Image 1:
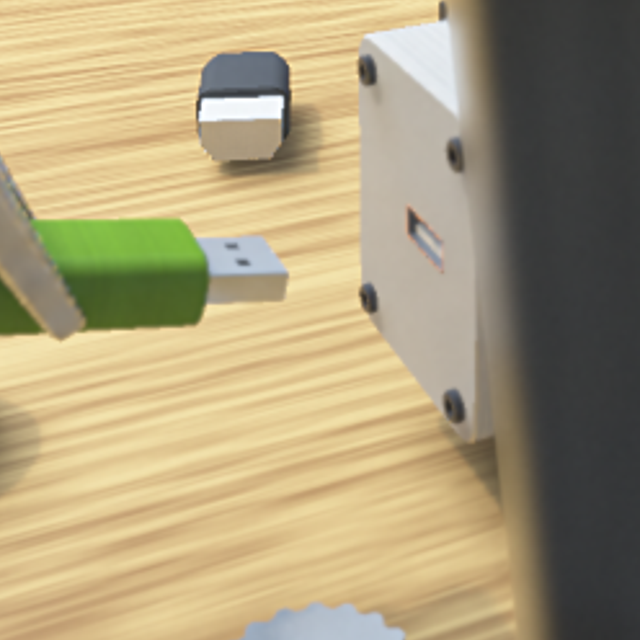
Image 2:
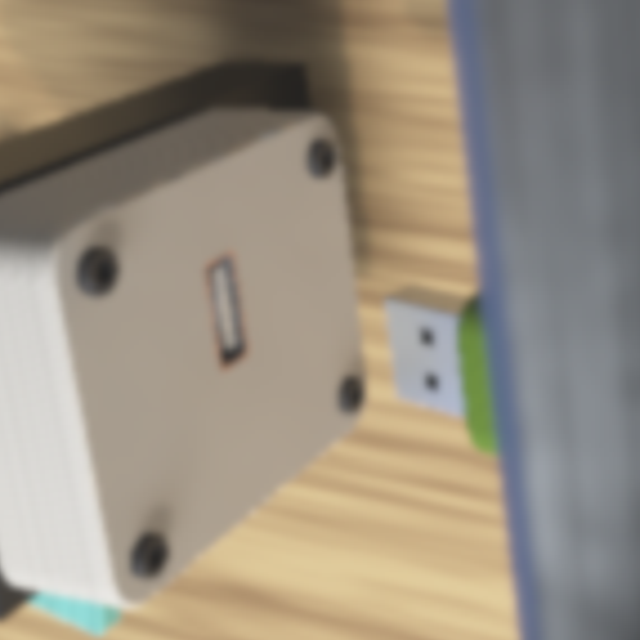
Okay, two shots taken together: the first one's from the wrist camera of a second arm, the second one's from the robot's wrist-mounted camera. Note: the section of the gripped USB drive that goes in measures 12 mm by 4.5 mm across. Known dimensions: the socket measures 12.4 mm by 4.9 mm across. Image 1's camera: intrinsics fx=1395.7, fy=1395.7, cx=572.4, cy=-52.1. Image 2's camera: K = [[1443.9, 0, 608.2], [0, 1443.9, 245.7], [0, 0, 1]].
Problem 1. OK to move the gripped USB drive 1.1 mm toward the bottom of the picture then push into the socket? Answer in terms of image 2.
No. That move goes the wrong way. Swing the gripped USB drive's back end 7° toward the top of the picture and 11° to the far side, pivoting on its tip. Twist it 2° clockwise, as seen from its back end. Shift the gripped USB drive 1.1 mm toward the top of the picture. Then slide it straight in.
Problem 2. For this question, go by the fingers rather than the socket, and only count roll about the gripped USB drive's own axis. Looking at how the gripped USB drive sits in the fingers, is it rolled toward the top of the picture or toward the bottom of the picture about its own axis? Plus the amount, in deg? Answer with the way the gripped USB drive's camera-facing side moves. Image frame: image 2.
0°
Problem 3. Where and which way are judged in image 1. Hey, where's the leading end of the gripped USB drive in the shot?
[273, 268]
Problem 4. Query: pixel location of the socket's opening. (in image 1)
[424, 238]
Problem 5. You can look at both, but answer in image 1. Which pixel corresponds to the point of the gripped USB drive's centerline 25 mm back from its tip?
[92, 273]
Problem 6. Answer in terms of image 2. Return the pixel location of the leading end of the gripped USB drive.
[402, 340]
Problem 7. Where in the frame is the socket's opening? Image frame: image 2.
[226, 311]
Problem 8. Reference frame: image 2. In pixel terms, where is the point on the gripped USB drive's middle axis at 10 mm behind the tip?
[475, 359]
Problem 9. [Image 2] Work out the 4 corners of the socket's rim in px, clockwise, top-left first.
[205, 267], [231, 253], [246, 353], [221, 370]
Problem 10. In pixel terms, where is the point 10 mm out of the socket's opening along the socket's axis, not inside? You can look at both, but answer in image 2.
[302, 319]
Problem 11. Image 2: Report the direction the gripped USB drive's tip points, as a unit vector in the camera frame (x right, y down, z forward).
[-0.83, -0.16, 0.54]
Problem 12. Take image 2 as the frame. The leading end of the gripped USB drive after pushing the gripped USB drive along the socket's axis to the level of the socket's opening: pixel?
[223, 320]
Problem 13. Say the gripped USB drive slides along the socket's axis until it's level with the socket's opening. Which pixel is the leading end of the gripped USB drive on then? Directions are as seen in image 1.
[422, 230]
